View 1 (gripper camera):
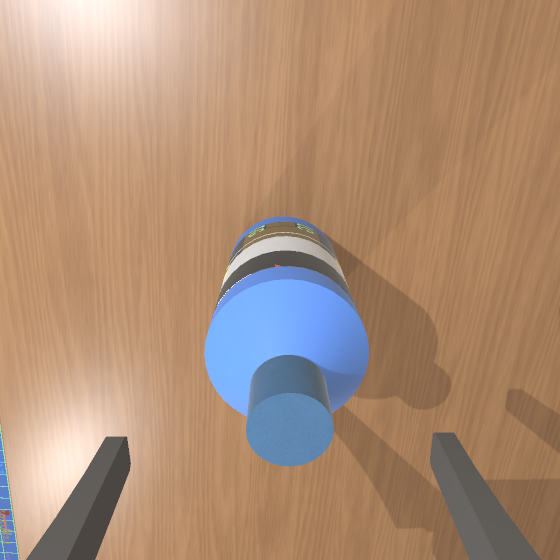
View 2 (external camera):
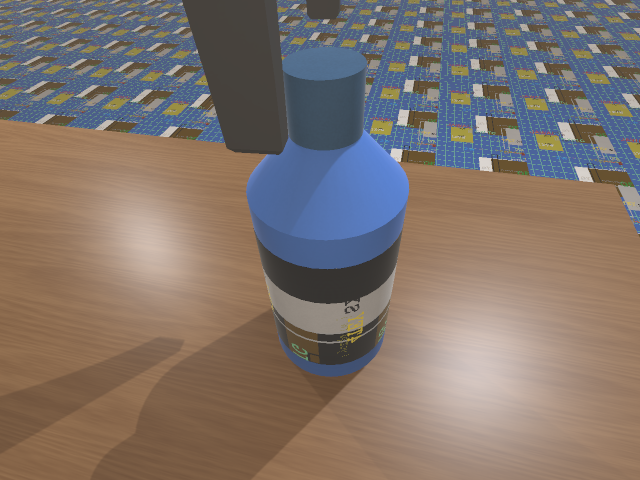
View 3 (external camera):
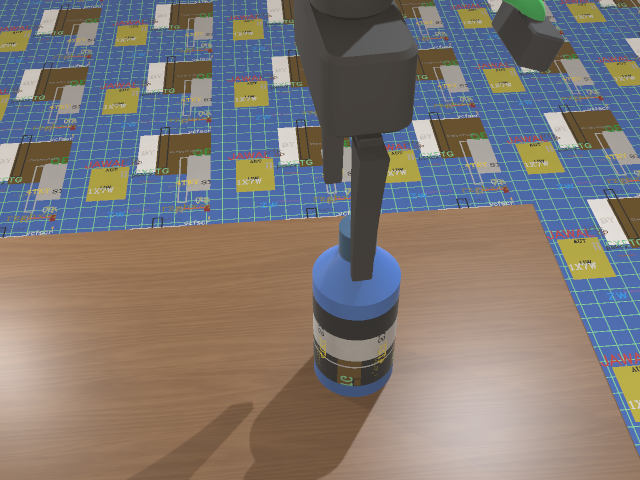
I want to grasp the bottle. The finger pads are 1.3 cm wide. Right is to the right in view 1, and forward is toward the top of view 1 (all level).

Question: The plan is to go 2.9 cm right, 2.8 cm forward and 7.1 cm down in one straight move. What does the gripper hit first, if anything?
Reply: The bottle
